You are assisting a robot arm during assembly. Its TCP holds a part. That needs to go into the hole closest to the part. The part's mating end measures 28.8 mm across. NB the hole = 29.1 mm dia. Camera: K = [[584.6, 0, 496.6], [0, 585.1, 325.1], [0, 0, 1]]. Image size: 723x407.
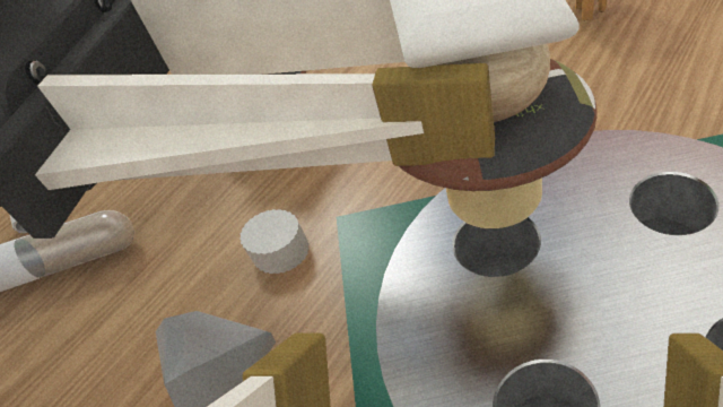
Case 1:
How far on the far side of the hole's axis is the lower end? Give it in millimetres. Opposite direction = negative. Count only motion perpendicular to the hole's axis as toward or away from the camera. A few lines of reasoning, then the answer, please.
Lower end at (495, 196), hole at (496, 241)
Gap along the axis ≈ 22.9 mm
Pushed straight in, it lands at (500, 245)
Its miss has a component of 4.7 px toward the camera
Scale that way ≈ 2.26 px/mm
Offset = 4.7 / 2.26 = 2.1 mm
Final answer: -2.1

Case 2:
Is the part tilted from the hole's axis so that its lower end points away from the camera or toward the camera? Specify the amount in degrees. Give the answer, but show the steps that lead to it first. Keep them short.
Lower end at (495, 196)
50 mm back along its center line: (479, 34)
If it were straight, that would be at (479, 41)
The difference has a component of 7.7 px away from the camera
At about 2.44 px/mm, that's 7.7 / 2.44 = 3.2 mm
Its top leans asin(3.2 / 50) = 4° that way, so its lower end points toward the camera
Final answer: Toward, 4°

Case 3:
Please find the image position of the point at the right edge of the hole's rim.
(538, 236)

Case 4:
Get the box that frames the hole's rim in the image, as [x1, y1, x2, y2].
[454, 210, 538, 275]
